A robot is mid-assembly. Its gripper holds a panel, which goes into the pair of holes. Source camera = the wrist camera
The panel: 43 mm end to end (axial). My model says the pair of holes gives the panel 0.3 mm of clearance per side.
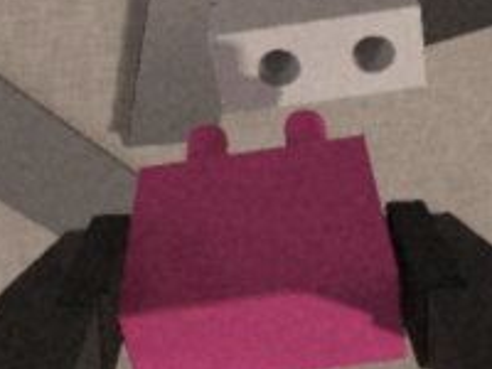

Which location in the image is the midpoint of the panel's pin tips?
(255, 131)
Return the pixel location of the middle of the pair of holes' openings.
(325, 61)
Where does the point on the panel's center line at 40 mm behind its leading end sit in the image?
(264, 321)
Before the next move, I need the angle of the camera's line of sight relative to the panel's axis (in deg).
35°
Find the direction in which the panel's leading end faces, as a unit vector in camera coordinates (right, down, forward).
[-0.03, -0.42, 0.91]
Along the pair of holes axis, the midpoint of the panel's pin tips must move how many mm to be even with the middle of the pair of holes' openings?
7.9 mm
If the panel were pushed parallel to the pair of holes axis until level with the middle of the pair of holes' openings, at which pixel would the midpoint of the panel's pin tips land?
(255, 105)
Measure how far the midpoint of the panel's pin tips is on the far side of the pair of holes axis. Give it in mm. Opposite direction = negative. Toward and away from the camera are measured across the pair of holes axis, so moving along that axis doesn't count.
7.3
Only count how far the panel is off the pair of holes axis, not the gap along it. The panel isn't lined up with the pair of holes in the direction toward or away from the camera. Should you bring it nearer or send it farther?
Nearer
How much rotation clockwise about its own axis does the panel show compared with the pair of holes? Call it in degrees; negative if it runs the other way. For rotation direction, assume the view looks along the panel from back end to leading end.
0
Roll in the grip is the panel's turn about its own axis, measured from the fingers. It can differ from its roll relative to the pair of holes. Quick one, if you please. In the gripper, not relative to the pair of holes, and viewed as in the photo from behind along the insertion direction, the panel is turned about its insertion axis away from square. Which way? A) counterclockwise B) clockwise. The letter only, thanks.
A
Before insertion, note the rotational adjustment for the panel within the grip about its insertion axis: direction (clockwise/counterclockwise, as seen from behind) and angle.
Clockwise, 7°
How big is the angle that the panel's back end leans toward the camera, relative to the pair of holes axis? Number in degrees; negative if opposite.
0
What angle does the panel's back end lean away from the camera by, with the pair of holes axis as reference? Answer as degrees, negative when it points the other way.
0
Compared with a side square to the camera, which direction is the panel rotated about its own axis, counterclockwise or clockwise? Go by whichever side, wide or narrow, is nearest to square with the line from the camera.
counterclockwise
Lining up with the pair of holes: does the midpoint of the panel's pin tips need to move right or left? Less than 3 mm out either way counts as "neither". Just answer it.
right
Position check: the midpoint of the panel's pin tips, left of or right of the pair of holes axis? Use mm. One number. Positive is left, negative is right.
13.0
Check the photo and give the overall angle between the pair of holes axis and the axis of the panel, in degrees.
0°
